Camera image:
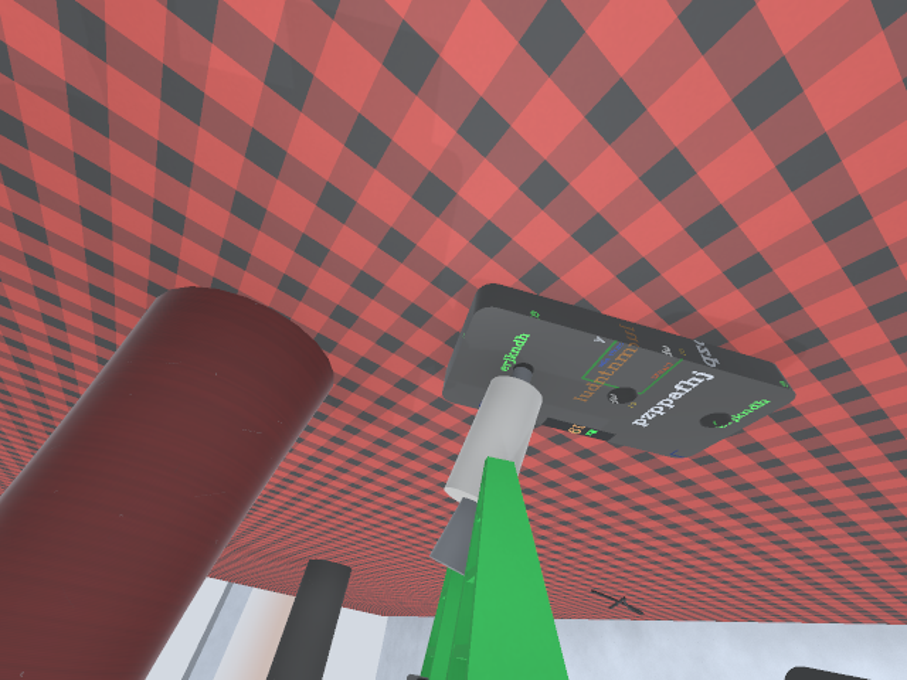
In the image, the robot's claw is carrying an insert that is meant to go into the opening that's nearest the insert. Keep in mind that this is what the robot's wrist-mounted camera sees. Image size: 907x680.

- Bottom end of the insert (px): (523, 372)
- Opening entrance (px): (523, 369)
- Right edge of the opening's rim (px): (534, 369)
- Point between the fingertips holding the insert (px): (488, 476)
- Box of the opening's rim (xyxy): [512, 362, 534, 376]
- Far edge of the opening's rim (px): (523, 376)
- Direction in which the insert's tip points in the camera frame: [0.41, -0.74, 0.53]

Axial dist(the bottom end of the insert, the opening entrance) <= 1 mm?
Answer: Yes
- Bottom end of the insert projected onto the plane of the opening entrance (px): (523, 369)
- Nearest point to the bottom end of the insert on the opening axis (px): (523, 372)
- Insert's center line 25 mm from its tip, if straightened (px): (525, 451)

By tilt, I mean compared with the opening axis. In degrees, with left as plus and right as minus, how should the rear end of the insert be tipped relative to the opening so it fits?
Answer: -18°

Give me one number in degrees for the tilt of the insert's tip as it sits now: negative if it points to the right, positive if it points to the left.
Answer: -18°

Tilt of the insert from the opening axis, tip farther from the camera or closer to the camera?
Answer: Closer

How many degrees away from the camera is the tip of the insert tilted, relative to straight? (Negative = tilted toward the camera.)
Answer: -5°
